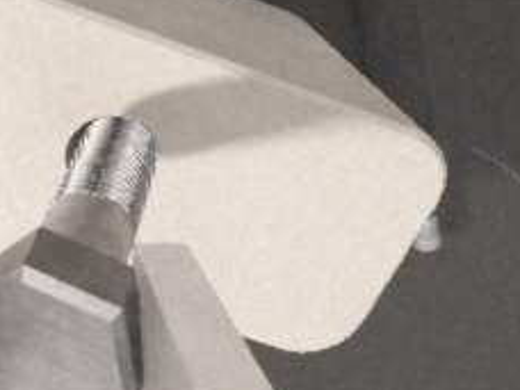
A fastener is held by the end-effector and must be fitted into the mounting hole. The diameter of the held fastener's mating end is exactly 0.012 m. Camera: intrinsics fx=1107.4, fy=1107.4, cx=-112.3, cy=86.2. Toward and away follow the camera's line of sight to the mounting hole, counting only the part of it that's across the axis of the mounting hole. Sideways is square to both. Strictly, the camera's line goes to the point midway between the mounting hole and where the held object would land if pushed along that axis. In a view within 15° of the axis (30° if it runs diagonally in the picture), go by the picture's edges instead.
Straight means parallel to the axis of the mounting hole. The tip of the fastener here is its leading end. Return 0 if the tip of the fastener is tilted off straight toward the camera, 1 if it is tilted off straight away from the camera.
1
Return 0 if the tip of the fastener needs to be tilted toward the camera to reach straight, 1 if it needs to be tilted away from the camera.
0
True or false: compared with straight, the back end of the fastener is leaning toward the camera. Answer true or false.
true
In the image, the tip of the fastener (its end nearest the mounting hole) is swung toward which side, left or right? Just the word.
right
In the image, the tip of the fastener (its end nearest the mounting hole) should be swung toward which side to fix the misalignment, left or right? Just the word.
left
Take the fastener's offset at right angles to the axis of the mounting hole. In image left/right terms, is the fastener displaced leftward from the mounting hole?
No
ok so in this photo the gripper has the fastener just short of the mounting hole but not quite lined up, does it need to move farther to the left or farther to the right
farther to the left
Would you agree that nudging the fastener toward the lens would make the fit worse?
Yes
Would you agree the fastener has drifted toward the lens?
Yes
